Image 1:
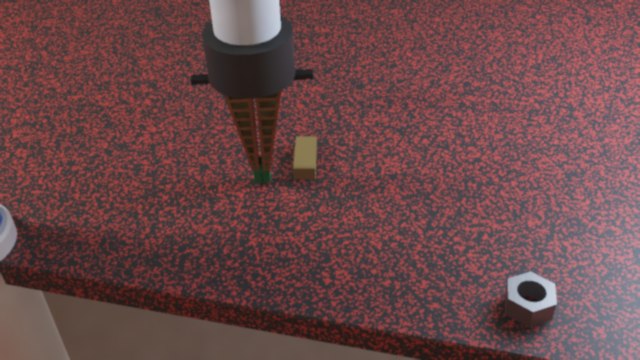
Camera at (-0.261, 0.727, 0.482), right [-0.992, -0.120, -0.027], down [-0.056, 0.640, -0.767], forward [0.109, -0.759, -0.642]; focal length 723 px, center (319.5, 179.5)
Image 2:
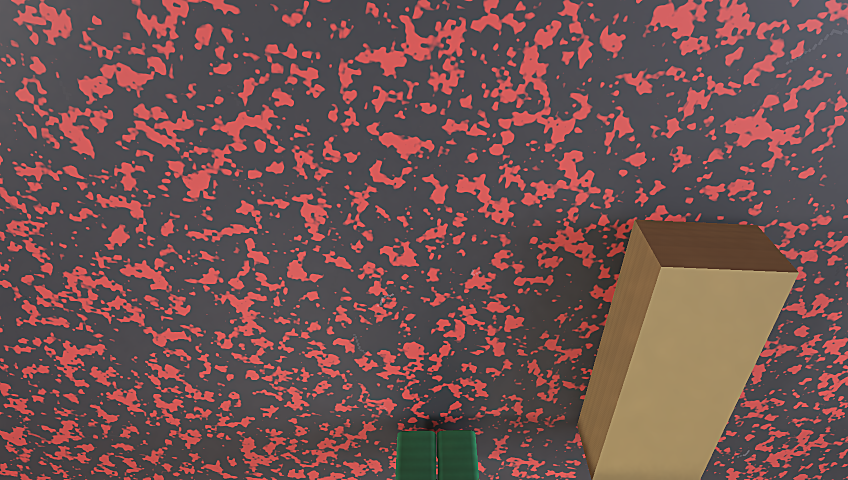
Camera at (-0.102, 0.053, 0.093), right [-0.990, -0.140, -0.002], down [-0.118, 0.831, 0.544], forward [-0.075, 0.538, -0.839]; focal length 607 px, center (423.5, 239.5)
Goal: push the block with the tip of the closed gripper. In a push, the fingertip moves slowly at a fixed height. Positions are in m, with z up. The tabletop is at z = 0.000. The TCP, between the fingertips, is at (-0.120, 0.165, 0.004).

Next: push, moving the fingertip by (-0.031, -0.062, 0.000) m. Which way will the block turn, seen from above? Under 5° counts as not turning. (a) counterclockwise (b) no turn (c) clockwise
c
